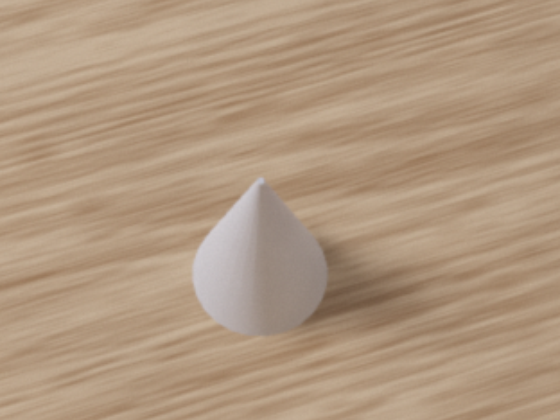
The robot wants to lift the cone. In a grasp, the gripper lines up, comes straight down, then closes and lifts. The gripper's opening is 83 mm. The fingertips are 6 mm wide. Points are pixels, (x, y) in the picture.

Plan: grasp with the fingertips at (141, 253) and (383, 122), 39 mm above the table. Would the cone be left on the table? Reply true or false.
true
